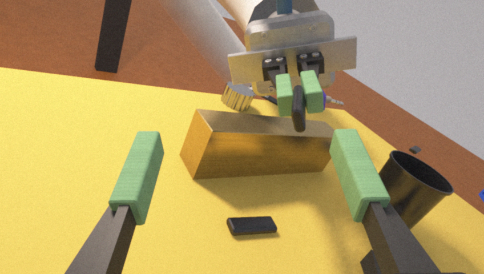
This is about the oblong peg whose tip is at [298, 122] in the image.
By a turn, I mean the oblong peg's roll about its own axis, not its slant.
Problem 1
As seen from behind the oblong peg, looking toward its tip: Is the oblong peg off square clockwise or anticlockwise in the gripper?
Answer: Clockwise
